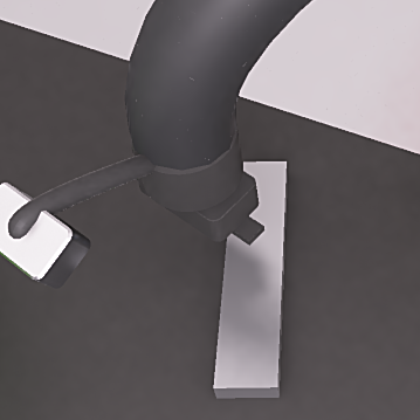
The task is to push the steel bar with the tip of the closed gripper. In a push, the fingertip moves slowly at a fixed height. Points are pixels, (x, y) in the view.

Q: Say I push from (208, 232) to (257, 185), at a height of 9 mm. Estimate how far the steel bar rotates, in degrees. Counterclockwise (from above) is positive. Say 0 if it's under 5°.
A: -13
